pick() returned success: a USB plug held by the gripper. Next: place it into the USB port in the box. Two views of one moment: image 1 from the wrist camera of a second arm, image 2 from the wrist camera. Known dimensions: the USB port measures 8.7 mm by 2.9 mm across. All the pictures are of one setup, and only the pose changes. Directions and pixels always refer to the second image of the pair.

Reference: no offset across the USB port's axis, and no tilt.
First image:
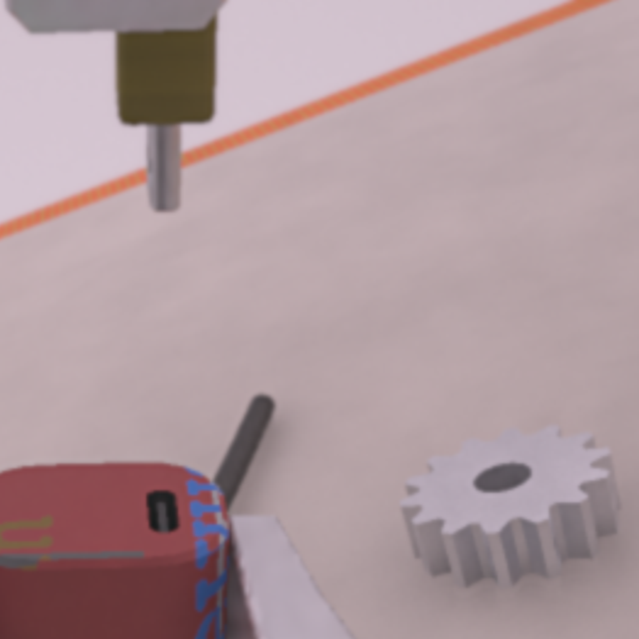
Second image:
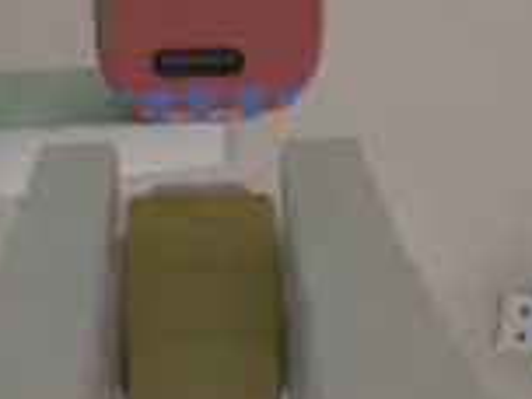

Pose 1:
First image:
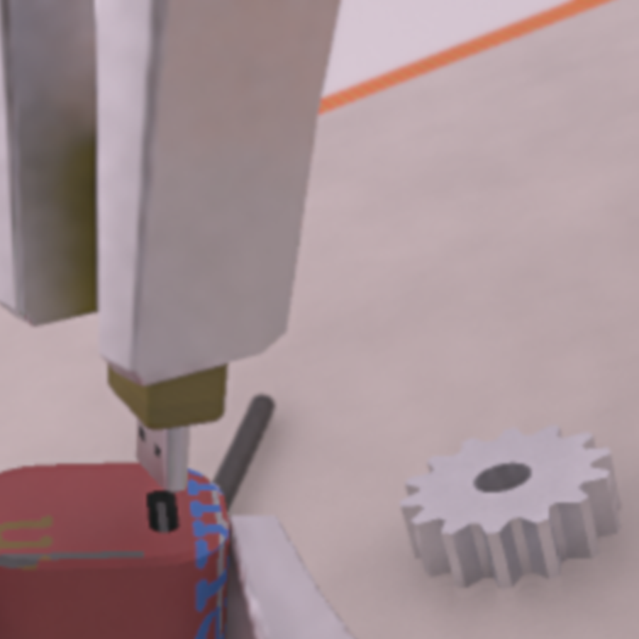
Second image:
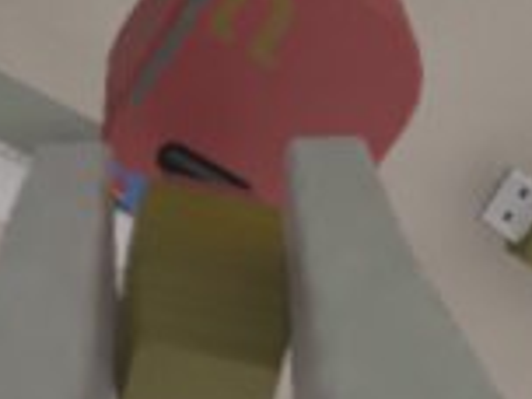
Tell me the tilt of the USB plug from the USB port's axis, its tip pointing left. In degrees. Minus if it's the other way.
-2
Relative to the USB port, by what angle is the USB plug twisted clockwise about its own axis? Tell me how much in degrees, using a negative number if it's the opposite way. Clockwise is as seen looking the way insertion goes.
-20
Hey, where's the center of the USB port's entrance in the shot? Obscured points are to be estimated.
(204, 176)

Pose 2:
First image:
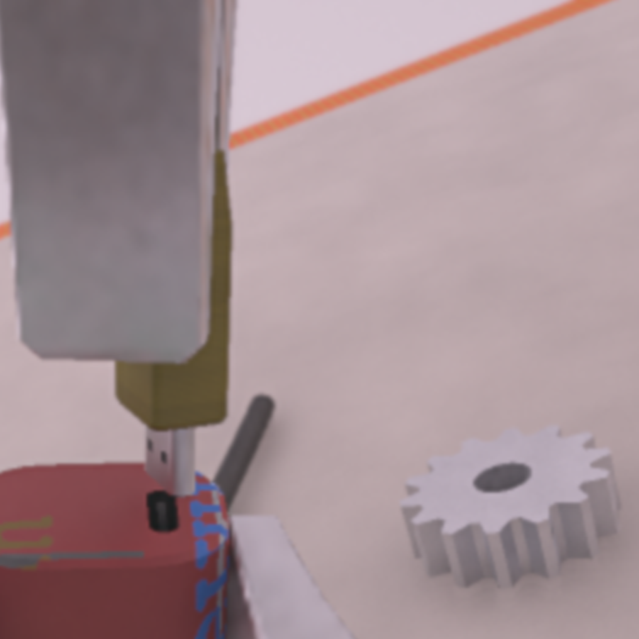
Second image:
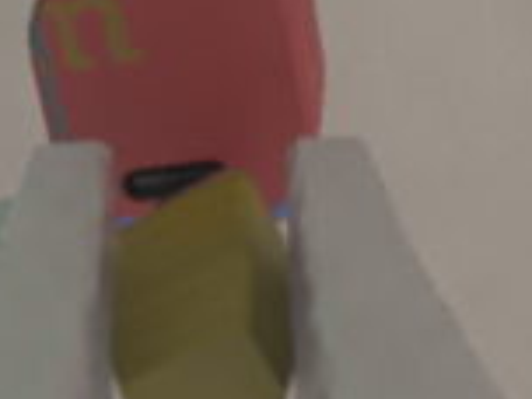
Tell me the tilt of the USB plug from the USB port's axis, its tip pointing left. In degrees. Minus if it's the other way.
6
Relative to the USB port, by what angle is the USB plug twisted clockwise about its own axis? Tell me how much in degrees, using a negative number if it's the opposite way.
-18
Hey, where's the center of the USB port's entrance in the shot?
(175, 180)

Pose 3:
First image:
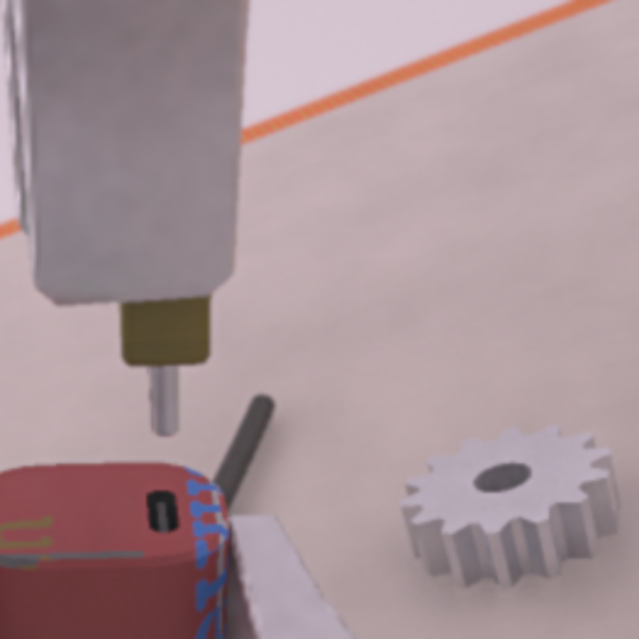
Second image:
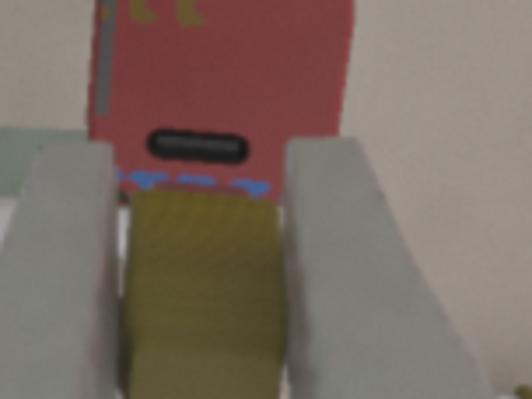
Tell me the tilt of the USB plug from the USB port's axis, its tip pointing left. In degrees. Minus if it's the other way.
0
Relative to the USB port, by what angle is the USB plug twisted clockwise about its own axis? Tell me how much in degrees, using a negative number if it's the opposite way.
0
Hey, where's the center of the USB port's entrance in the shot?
(197, 146)

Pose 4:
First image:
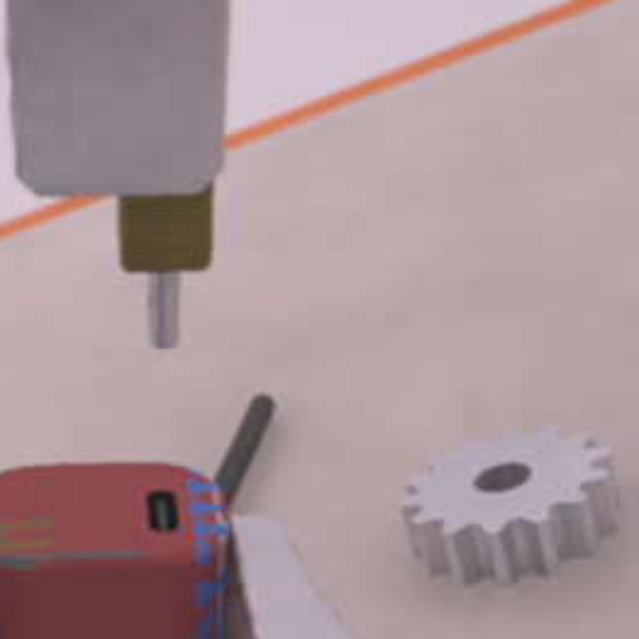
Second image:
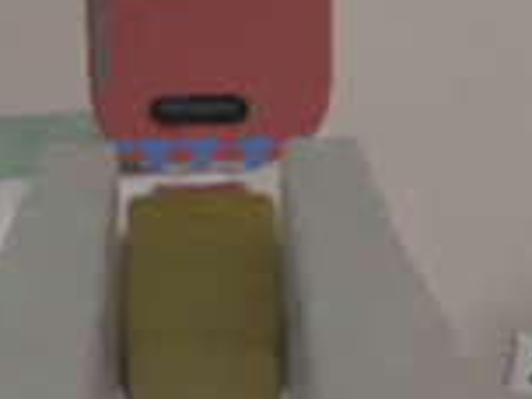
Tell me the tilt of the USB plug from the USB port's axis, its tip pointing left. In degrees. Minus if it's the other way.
0
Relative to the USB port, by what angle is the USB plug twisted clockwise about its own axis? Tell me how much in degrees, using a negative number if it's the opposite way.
0
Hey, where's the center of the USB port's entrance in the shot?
(198, 110)
